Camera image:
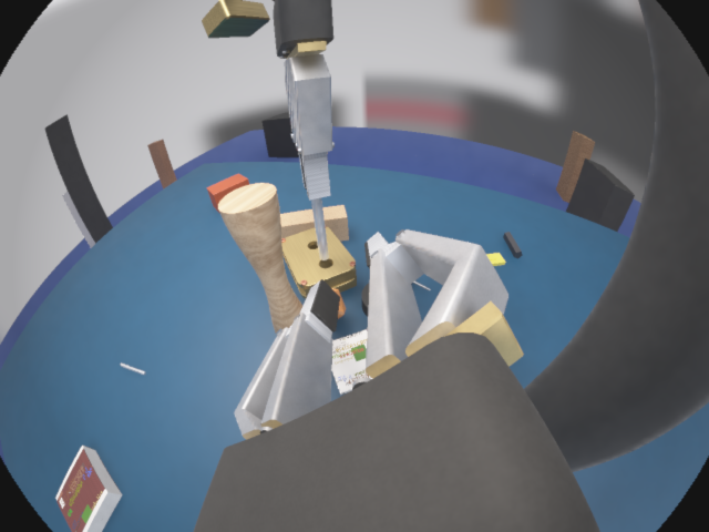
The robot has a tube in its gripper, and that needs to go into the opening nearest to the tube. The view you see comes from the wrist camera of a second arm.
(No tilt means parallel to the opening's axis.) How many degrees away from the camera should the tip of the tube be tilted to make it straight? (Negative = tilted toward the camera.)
6.3°

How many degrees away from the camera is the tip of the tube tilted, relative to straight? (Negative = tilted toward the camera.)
-6.3°

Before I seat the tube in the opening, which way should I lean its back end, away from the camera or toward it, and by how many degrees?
Toward the camera, by 6.3 degrees.
